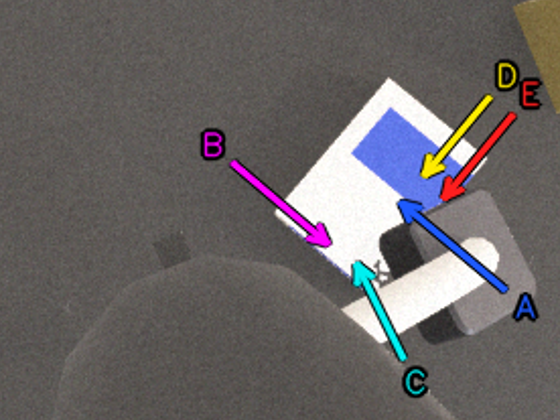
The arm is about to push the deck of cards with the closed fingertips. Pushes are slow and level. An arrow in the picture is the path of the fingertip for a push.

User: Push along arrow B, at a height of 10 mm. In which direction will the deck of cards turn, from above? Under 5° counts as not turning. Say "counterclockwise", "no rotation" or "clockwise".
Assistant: counterclockwise
